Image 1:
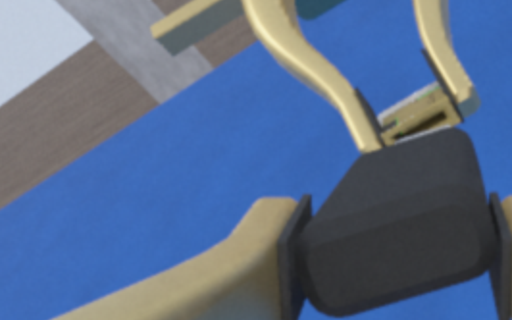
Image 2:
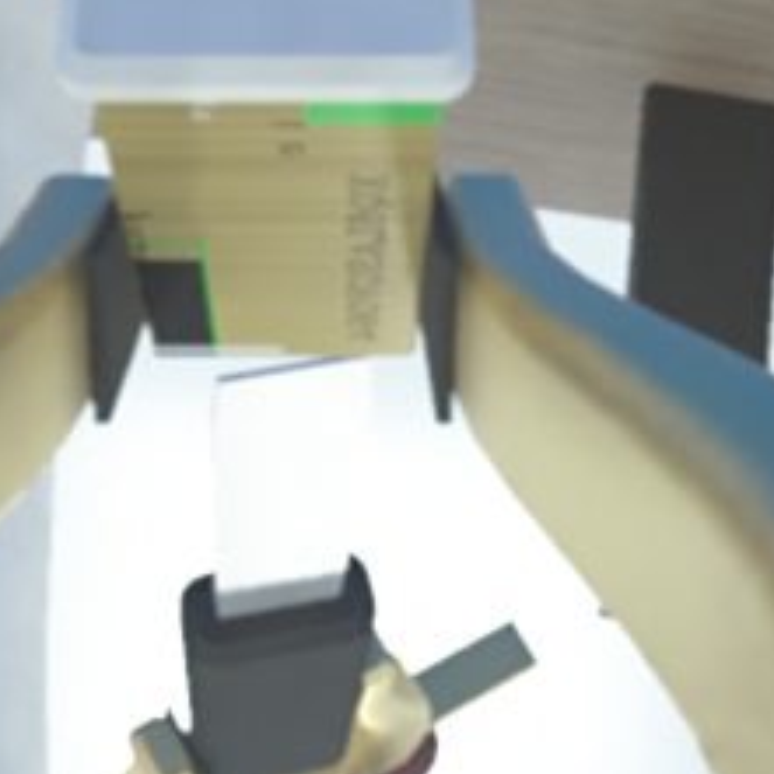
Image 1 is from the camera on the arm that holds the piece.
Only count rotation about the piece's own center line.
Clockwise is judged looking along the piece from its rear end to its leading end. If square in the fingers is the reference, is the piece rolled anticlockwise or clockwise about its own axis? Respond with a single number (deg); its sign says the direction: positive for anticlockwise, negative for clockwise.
17.1

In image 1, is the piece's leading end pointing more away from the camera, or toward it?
Away

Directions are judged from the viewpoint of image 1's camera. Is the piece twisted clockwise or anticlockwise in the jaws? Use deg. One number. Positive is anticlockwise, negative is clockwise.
17.1
